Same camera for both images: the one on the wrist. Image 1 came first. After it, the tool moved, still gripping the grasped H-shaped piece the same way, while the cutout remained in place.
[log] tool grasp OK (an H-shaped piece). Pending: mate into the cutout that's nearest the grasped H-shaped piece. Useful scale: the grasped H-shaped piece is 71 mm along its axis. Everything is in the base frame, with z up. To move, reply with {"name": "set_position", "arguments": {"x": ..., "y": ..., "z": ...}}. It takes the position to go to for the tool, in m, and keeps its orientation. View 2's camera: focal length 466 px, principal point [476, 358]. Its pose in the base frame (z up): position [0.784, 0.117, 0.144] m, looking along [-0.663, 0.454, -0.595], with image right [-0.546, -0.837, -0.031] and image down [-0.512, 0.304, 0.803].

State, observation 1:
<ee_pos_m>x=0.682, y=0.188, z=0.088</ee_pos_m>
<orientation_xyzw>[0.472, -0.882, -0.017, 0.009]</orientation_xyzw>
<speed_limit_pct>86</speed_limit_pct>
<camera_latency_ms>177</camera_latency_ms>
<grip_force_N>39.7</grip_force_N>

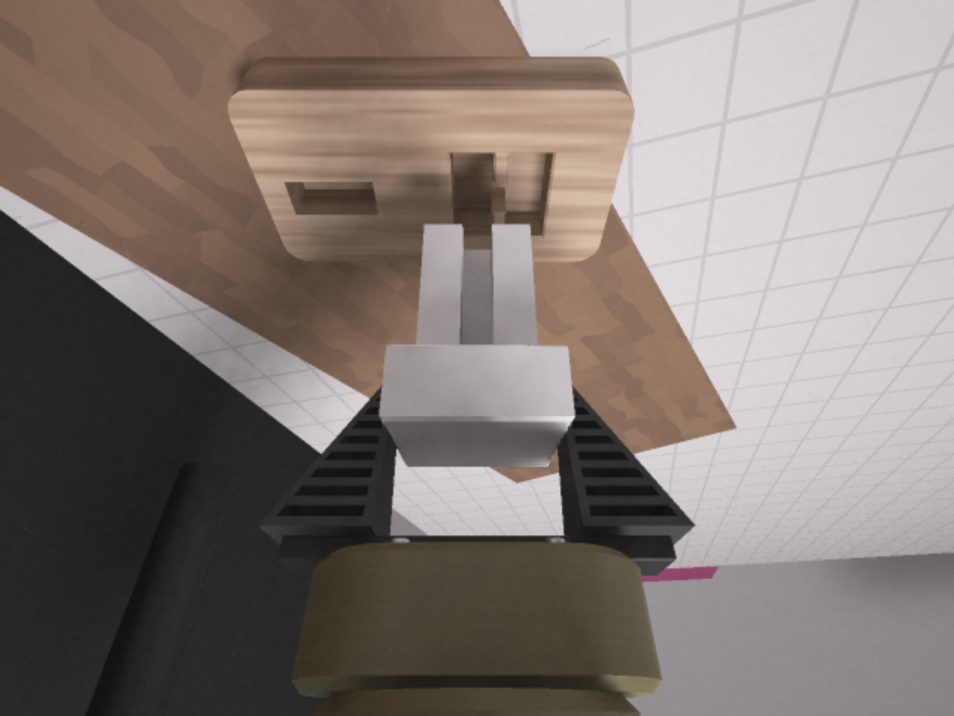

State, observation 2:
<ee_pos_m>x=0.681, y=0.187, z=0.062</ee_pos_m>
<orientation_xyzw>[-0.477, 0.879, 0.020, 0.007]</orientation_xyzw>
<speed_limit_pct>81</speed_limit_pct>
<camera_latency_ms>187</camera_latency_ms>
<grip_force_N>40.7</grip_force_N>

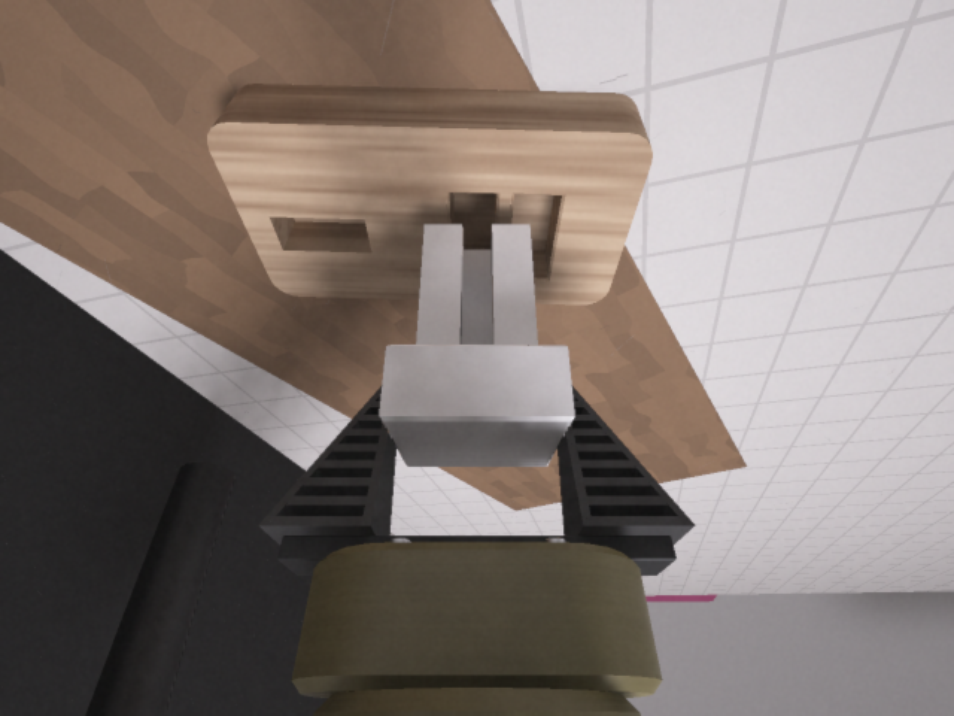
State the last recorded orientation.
[-0.477, 0.879, 0.020, 0.007]
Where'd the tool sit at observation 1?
x=0.682, y=0.188, z=0.088
